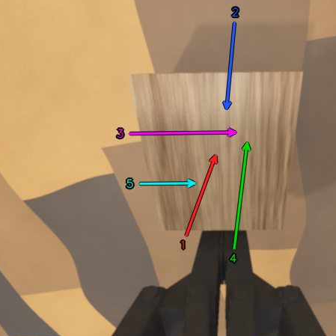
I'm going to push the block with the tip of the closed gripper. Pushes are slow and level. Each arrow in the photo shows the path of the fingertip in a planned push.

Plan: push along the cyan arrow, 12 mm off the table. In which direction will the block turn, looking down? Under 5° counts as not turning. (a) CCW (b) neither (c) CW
a
